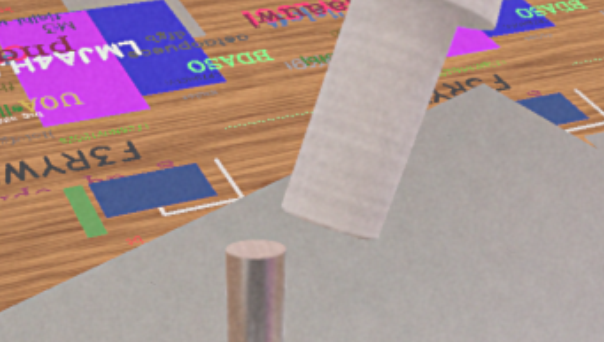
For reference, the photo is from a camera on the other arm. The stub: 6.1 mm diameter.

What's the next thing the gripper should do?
Tilt the gripped attachment's back end 18° left and 10° towards the camera, pivoting on its leading end. Shift the gripped attachment 7.3 mm left and 2.4 mm towards the camera. Then slide it straight on.
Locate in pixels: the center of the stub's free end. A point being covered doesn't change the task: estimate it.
[255, 248]
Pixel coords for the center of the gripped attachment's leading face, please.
[328, 224]
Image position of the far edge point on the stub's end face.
[257, 239]
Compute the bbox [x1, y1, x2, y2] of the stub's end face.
[225, 239, 286, 258]
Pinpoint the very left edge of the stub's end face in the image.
[225, 248]
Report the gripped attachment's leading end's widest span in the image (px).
101
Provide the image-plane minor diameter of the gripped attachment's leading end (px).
10
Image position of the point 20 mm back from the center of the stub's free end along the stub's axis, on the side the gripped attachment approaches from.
[256, 36]
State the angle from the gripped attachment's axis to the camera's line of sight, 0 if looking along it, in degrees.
85
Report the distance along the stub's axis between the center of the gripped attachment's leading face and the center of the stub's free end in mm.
1.9 mm
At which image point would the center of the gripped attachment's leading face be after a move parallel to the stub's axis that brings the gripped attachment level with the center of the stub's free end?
[327, 241]
